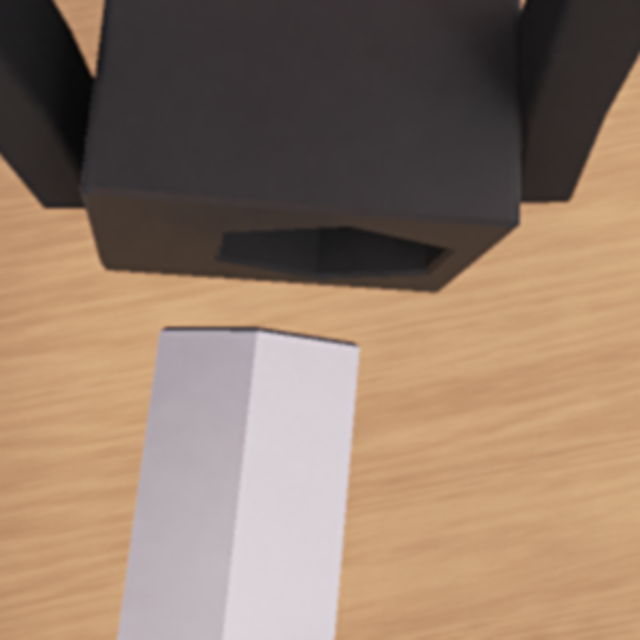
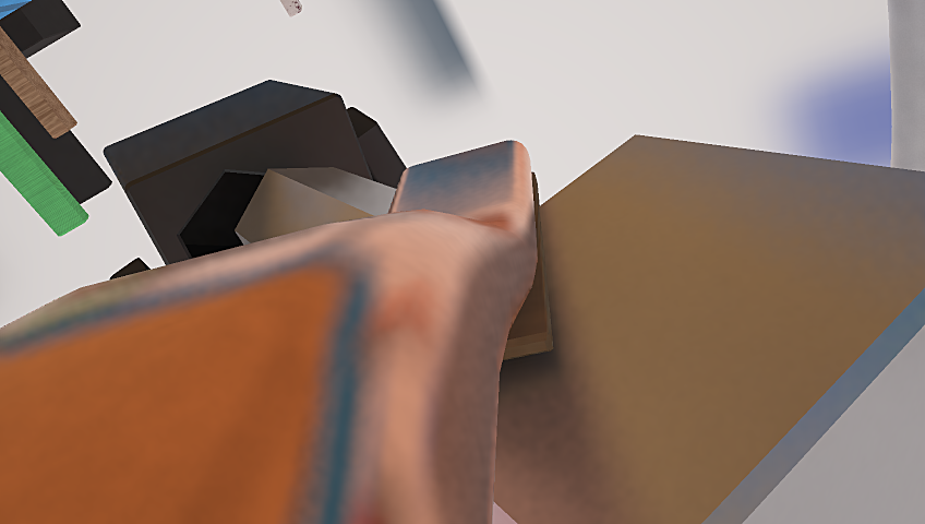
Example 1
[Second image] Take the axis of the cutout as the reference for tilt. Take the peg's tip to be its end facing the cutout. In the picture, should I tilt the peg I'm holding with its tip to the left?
No

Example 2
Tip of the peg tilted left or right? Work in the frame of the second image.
Left

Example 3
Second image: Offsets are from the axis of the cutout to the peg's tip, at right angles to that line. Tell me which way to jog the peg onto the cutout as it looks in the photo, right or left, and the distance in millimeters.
Left, 6.7 millimeters

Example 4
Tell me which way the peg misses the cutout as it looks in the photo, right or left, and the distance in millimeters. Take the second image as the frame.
Right, 6.7 millimeters

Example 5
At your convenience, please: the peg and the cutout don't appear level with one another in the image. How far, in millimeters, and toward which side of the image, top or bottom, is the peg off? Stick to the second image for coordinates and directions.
Toward the top, 5.0 mm

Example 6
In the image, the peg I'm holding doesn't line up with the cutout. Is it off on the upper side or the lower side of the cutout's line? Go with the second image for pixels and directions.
upper

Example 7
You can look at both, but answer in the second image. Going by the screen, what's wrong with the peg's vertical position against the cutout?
It's high

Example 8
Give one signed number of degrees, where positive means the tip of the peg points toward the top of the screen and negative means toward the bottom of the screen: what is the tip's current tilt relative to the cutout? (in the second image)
-2

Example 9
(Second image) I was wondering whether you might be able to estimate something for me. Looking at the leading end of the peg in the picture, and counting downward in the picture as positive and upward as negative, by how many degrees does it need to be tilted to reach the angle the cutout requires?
-2°

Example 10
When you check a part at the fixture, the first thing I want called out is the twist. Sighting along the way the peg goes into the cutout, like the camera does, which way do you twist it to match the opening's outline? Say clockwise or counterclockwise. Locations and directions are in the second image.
clockwise

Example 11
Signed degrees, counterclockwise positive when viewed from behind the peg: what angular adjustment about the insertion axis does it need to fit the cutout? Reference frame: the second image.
-6

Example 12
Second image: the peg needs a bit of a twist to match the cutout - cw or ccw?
cw
